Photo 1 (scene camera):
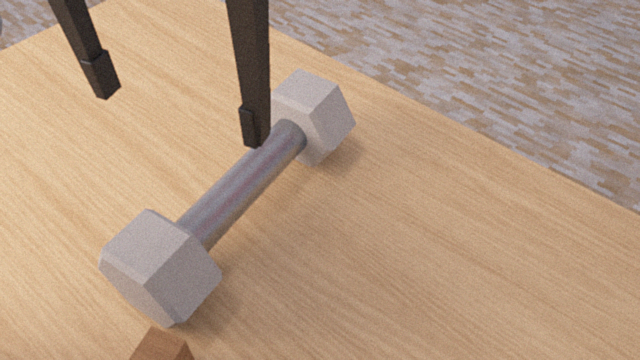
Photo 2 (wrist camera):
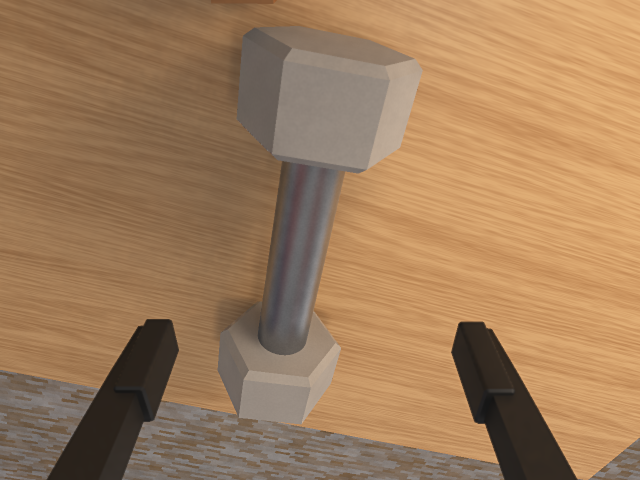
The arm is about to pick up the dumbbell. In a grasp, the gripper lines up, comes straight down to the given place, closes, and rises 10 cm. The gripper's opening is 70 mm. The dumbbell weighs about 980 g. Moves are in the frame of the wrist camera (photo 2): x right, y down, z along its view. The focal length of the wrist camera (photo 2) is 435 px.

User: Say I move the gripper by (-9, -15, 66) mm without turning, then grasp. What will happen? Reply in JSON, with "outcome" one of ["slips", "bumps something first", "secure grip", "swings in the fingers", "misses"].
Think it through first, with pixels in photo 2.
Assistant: Open fingertips: (208, 261) and (382, 262)
Their height above the table: 35 mm
Way in: clear.
The fingers overlap it by 2 mm from their tips.
They meet a corner or a slope.
That's too steep for friction to hold.
Answer: {"outcome": "slips"}
